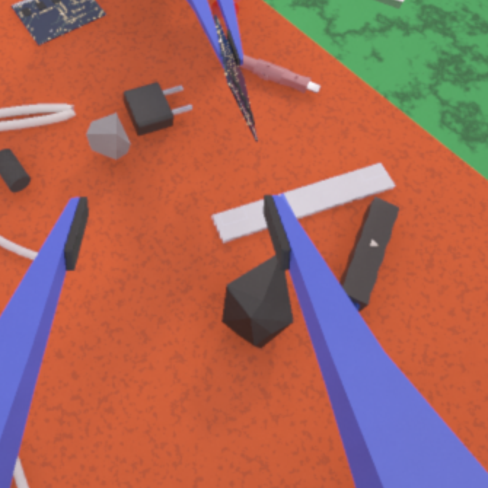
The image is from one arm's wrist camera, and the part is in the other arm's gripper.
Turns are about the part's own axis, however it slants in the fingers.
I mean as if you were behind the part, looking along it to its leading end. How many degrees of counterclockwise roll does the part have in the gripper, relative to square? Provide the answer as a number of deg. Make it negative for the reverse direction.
-15

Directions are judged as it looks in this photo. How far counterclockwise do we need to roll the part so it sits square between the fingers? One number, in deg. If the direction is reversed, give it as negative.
-15

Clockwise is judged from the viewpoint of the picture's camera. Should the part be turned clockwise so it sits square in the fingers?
Yes
